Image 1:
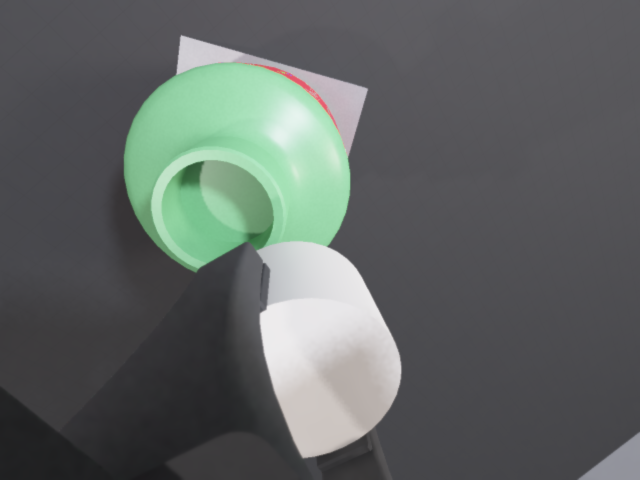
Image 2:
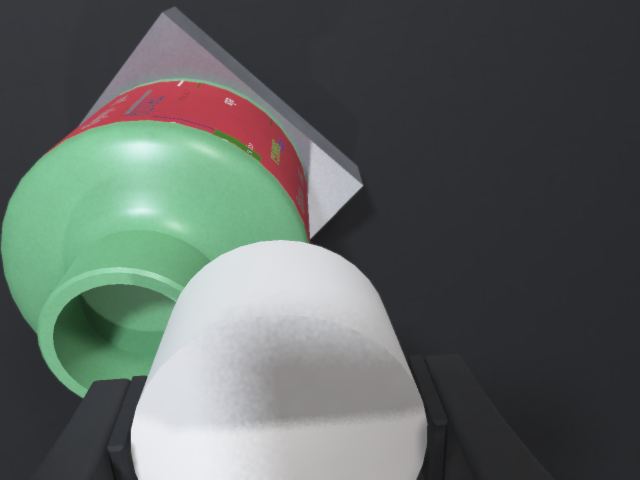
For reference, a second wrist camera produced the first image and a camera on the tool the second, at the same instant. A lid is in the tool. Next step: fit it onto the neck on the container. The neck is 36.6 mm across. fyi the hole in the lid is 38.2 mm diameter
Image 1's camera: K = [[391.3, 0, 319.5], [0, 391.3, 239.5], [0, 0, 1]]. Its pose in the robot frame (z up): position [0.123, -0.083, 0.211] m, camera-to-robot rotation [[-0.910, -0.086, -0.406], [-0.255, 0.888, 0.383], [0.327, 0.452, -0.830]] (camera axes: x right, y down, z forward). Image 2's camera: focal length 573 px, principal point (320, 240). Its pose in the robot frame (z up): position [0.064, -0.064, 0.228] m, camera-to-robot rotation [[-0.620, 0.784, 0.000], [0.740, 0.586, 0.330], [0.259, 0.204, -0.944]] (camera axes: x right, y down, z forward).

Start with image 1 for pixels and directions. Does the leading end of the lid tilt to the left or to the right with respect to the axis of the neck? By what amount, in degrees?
6.4 degrees left

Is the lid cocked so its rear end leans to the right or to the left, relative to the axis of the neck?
right

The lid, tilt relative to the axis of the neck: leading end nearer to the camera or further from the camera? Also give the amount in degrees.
3.9 degrees further

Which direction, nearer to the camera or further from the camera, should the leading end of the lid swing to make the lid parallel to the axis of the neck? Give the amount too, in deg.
3.9 degrees nearer

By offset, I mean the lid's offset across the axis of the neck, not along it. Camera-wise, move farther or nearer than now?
Nearer

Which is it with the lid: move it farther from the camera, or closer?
Move it closer to the camera, 17 mm.

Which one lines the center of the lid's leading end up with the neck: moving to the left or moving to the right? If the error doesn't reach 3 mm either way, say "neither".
left

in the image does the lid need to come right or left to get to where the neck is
left

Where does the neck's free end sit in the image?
(218, 215)

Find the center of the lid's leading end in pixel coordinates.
(293, 310)

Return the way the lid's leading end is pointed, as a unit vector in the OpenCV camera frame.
[-0.14, -0.37, 0.92]

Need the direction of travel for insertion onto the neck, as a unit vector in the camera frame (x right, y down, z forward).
[-0.01, -0.40, 0.92]

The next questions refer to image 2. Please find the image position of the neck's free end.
(129, 347)

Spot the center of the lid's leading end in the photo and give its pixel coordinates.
(280, 343)

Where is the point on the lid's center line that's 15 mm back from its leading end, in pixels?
(281, 390)

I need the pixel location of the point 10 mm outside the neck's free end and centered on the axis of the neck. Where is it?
(115, 380)

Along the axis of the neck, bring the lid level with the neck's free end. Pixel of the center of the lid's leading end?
(281, 316)

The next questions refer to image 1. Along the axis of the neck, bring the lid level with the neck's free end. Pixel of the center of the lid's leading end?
(295, 293)
